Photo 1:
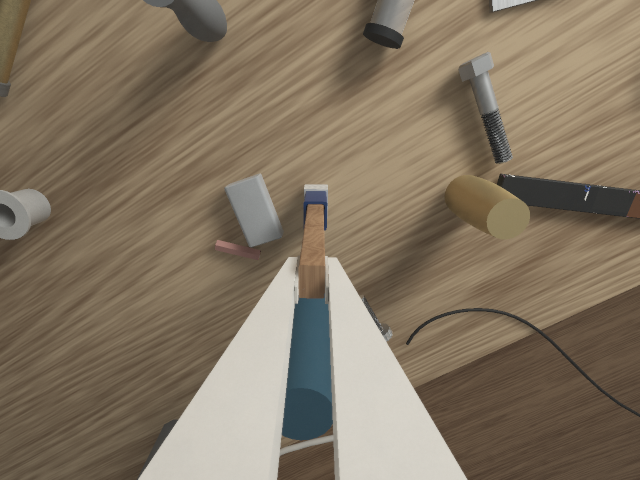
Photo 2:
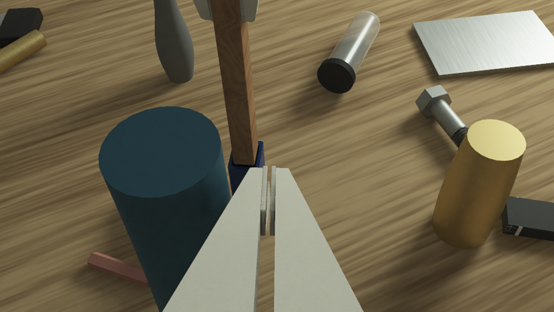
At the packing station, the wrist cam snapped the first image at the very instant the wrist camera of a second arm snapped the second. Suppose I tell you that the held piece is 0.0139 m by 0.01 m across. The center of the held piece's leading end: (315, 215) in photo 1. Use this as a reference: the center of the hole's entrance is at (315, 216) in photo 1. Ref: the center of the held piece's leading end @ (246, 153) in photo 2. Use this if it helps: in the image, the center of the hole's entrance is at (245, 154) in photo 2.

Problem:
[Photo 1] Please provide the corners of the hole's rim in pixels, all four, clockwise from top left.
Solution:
(306, 204), (324, 204), (323, 227), (306, 227)

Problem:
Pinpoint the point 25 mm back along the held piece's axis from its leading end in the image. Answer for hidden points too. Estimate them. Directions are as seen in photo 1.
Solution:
(314, 227)

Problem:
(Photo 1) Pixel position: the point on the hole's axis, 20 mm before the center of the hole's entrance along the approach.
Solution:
(314, 225)

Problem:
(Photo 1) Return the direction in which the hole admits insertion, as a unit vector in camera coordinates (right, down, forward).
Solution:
[0.01, -0.35, 0.94]

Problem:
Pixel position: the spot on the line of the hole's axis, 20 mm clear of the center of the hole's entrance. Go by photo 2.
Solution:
(242, 125)

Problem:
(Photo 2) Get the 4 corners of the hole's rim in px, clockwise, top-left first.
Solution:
(236, 142), (259, 143), (255, 167), (231, 165)

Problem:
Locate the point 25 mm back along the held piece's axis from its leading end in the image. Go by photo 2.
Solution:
(241, 116)

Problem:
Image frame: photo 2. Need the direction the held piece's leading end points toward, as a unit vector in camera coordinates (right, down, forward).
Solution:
[0.03, 0.65, 0.76]

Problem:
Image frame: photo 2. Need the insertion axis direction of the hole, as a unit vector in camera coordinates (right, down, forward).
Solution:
[0.03, 0.65, 0.76]

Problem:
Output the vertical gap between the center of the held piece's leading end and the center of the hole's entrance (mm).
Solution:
0

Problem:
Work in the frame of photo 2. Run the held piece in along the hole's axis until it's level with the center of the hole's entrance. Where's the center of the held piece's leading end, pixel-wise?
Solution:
(246, 153)

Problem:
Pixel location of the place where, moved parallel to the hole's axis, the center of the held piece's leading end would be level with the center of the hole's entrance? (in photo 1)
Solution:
(315, 215)

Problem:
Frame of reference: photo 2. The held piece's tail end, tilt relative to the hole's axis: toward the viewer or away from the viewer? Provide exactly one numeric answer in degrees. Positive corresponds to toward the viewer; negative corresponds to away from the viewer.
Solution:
0

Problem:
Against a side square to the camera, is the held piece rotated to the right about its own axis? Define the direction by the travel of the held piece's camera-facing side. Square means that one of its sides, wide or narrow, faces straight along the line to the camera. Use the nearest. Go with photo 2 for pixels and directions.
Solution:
no

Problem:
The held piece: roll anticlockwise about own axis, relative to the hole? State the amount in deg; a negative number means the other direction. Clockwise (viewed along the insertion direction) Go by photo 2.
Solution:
0

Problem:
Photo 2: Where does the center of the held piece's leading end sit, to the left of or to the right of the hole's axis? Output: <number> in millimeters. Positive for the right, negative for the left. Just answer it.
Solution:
0

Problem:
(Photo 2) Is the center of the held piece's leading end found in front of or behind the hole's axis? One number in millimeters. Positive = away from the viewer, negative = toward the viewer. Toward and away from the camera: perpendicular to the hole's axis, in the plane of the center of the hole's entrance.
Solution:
+1
